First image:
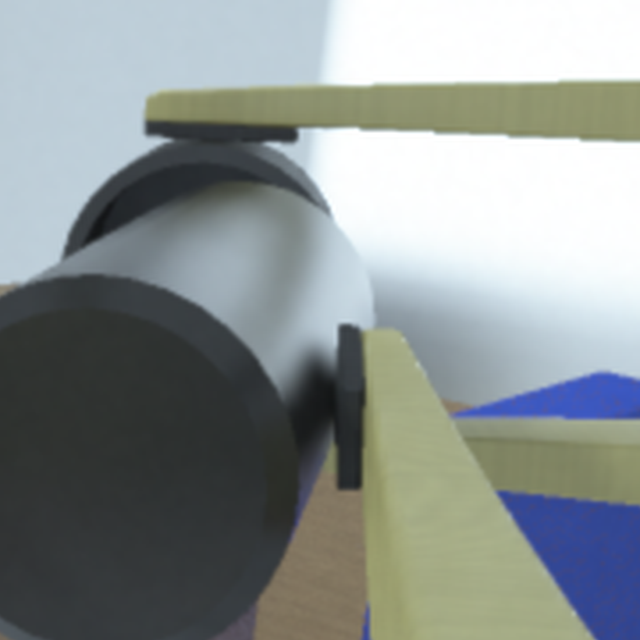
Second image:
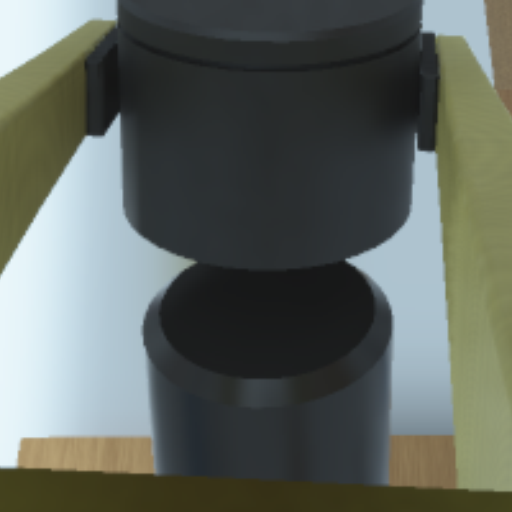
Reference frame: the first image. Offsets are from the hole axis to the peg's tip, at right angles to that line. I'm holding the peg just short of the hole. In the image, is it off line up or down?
down
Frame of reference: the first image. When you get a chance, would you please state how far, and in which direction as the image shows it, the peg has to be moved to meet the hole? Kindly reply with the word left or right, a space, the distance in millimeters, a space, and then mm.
left 5.1 mm
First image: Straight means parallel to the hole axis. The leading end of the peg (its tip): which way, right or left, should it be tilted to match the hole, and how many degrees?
Left, 7°
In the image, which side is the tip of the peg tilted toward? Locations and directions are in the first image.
Right
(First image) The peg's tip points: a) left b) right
b
